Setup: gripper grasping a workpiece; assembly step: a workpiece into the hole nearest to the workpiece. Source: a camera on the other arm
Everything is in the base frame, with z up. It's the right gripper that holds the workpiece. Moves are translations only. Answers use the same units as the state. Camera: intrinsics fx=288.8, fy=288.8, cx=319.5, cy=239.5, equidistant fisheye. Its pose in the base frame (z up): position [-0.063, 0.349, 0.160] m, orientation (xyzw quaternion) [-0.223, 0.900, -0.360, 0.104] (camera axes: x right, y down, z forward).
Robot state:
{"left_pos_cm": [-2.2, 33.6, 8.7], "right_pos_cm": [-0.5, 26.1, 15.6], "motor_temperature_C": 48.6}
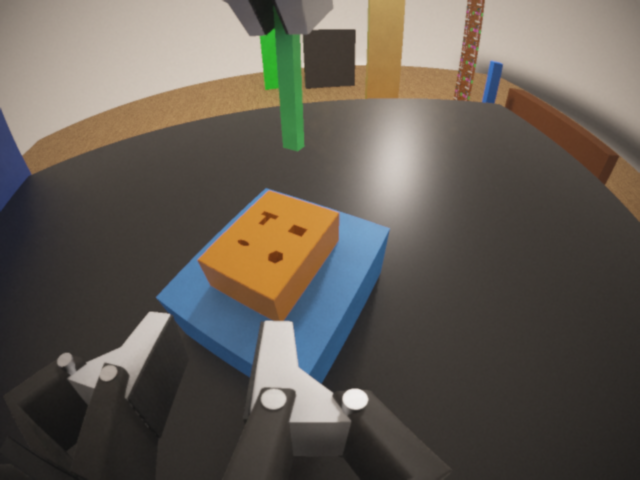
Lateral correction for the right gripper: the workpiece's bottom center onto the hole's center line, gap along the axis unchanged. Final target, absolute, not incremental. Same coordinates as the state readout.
[-0.6, 26.6, 15.6]
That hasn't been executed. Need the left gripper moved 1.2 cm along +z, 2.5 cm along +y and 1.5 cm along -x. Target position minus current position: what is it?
[-1.5, 2.5, 1.2]
